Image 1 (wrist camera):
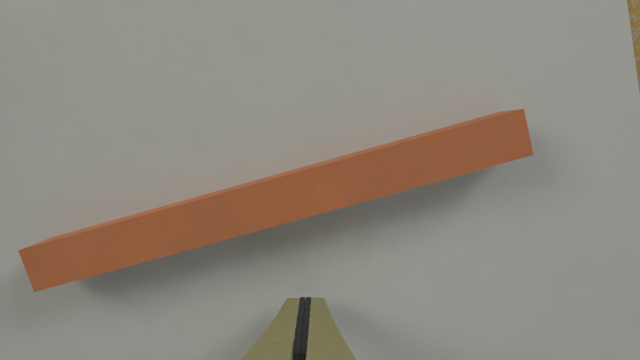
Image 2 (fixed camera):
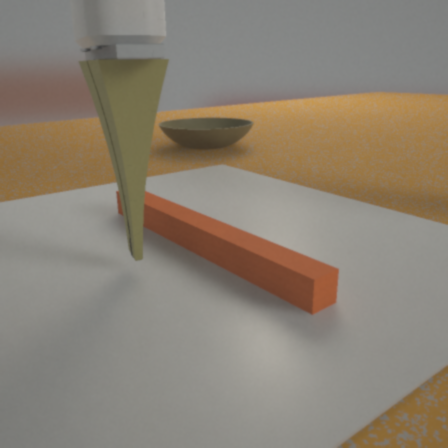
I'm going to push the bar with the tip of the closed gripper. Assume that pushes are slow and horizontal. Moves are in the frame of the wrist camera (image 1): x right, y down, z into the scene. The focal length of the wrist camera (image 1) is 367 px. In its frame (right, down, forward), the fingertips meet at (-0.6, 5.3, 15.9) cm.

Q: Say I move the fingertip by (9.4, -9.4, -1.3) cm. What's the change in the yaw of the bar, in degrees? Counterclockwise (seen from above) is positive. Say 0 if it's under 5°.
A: 11
